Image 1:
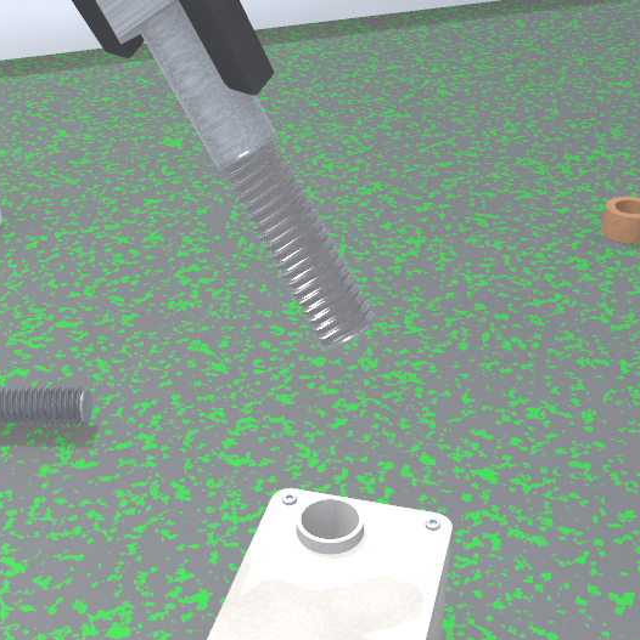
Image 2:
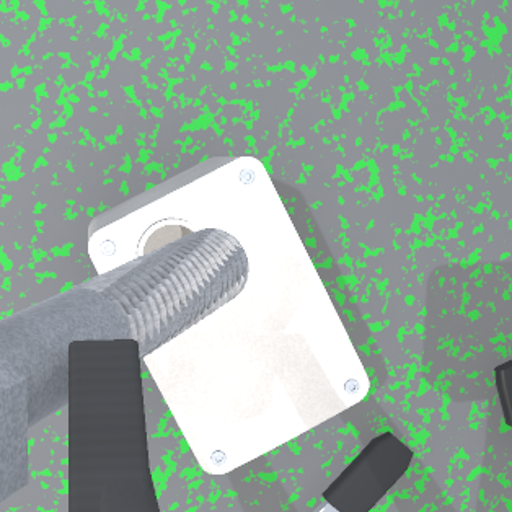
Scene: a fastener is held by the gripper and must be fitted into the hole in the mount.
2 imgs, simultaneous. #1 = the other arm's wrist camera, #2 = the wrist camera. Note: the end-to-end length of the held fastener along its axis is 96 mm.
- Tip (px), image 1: [349, 333]
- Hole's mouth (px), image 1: [330, 518]
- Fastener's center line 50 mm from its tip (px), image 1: [245, 149]
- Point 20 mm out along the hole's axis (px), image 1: [329, 464]
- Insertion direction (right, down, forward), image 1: [0.03, 0.78, 0.62]
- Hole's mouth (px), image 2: [173, 254]
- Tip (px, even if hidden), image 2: [214, 264]
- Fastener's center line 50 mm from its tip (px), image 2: [84, 336]
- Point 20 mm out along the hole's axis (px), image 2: [180, 263]
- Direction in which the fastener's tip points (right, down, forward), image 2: [0.49, -0.05, 0.87]
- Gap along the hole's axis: 60.8 mm
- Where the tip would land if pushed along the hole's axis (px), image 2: [184, 238]
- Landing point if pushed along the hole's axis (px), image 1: [347, 515]

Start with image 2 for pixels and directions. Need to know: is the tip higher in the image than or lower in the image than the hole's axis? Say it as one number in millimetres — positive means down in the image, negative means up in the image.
-4.3

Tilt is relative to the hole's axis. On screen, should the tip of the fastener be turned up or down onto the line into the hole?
down
